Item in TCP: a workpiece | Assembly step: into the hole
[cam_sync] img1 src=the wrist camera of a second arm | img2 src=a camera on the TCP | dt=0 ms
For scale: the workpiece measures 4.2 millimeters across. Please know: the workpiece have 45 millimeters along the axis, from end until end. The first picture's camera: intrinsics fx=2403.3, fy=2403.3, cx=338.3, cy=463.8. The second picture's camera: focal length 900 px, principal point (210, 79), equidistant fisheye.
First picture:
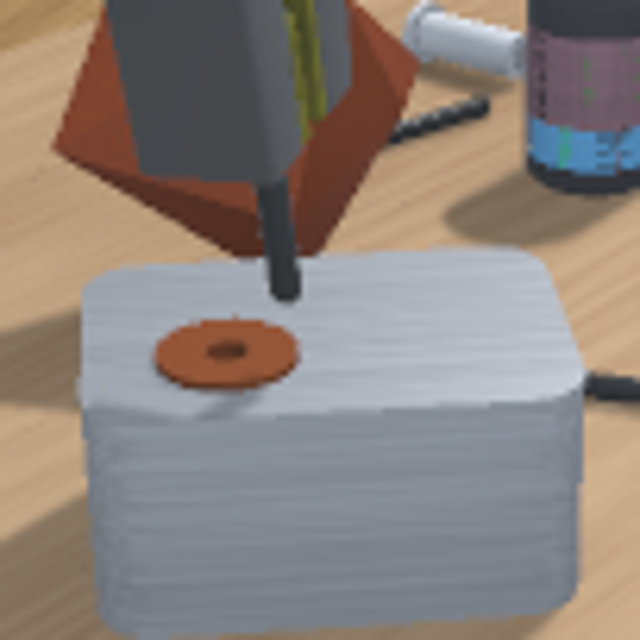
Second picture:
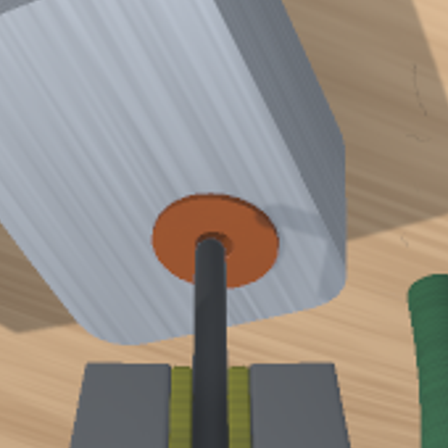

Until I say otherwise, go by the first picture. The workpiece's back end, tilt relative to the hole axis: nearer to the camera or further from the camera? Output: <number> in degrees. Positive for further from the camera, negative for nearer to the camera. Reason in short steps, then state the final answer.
Leading end at (287, 302)
10 mm back along its center line: (278, 234)
If it were straight, that would be at (285, 230)
The difference has a component of 2.4 px nearer to the camera
At about 3.23 px/mm, that's 2.4 / 3.23 = 0.7 mm
Its back end leans asin(0.7 / 10) = 4° that way, so its leading end points further from the camera
So: -4

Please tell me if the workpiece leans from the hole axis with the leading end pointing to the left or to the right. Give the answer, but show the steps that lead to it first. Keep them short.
Leading end at (287, 302)
10 mm back along its center line: (278, 234)
If it were straight, that would be at (285, 230)
The difference has a component of 7.0 px to the left
At about 7.91 px/mm, that's 7.0 / 7.91 = 0.9 mm
Its back end leans asin(0.9 / 10) = 5° that way, so its leading end points to the right
So: Right

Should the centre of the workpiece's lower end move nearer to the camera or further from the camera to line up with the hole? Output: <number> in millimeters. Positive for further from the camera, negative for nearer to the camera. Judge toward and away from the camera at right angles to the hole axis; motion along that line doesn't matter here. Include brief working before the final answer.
The first picture: leading end at (287, 302), hole at (226, 350)
The second picture: leading end at (210, 242), hole at (214, 246)
Let g be the gap along the axis, d the offset away from the first picture's camera, and s the offset to the right in the first picture
s ≈ 8.2 mm
In the first picture it looks 5.8 mm out along the axis: 0.89 g + 0.45 d - 0.01 s = 5.8
In the second picture it looks -0.7 mm across the axis (right is positive): -0.88 d - 0.47 s = -0.7
Solving: g = 8.4 mm, d = -3.6 mm
So: 3.6
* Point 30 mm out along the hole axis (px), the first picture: (215, 136)
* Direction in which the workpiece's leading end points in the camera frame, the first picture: [0.11, 0.82, 0.56]
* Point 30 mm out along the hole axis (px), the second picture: (191, 409)
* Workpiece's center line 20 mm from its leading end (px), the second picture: (210, 363)
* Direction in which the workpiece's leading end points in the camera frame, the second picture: [0.00, -0.61, 0.79]
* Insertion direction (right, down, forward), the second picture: [0.10, -0.56, 0.82]
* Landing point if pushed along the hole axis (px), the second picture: (216, 202)
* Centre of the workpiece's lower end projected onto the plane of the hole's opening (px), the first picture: (289, 360)

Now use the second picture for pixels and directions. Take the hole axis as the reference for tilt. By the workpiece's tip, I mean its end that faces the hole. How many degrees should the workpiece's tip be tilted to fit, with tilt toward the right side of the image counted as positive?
6°

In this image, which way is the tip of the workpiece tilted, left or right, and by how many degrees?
Left, 6 degrees
